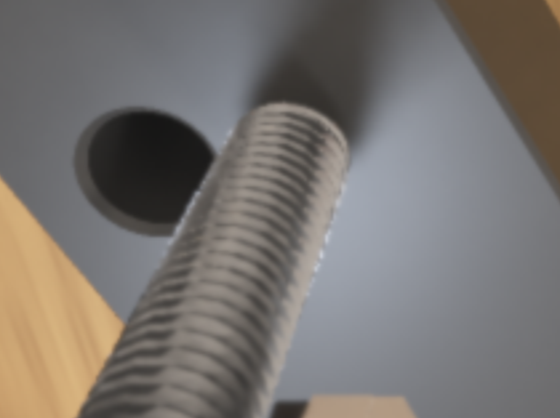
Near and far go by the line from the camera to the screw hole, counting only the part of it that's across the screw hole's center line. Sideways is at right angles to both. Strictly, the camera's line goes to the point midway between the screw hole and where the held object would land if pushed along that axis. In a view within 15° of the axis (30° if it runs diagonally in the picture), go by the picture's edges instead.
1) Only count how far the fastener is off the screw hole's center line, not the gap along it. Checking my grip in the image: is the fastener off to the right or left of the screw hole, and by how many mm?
Right, 8.9 mm
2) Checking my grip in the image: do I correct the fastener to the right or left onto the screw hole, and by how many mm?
Left, 8.9 mm
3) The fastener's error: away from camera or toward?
Toward the camera.
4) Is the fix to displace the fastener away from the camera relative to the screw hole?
Yes
